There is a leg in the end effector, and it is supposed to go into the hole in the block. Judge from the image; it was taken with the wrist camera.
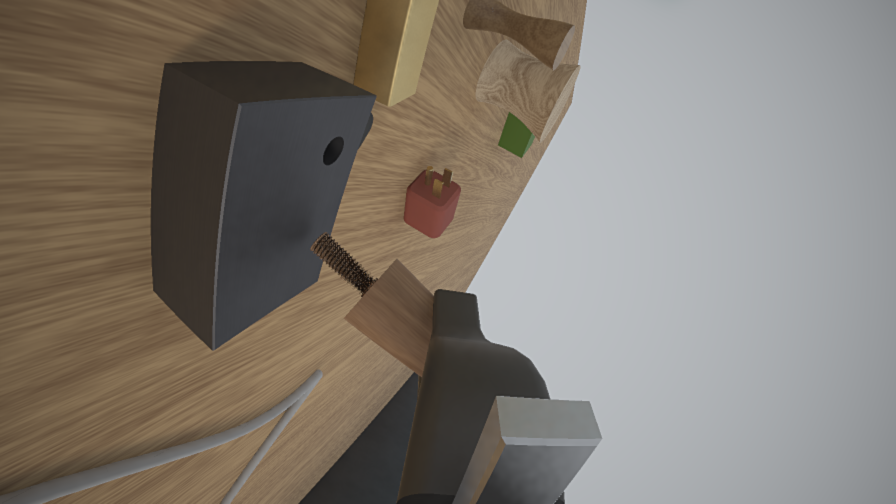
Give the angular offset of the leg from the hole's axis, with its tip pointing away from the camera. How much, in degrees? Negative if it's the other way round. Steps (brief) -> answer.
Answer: If it were straight, the leg would be seen about 65° from end-on
It's seen about 80° from end-on
Its back end leans 80 - 65 = 15° further from the camera, so its tip points nearer to the camera
Final answer: -15
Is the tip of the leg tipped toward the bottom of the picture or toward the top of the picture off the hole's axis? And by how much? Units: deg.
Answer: up, 11 deg
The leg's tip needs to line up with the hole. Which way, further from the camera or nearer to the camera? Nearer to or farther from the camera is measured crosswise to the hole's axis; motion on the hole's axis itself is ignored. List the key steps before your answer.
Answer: Tip at (318,240), hole at (333,151)
Gap along the axis ≈ 3.9 mm
Pushed straight in, it lands at (309,234)
Its miss has a component of 23.2 px further from the camera
Scale that way ≈ 1.58 px/mm
Offset = 23.2 / 1.58 = 14.7 mm
Final answer: nearer
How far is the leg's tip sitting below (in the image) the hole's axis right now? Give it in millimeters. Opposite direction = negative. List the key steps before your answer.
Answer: Tip at (318,240), hole at (333,151)
Gap along the axis ≈ 3.9 mm
Pushed straight in, it lands at (309,234)
Its miss has a component of 83.7 px toward the bottom of the picture
Scale that way ≈ 3.35 px/mm
Offset = 83.7 / 3.35 = 25.0 mm
Final answer: +25.0
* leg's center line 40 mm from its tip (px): (412,325)
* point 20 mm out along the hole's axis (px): (389,182)
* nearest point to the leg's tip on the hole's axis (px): (343,156)
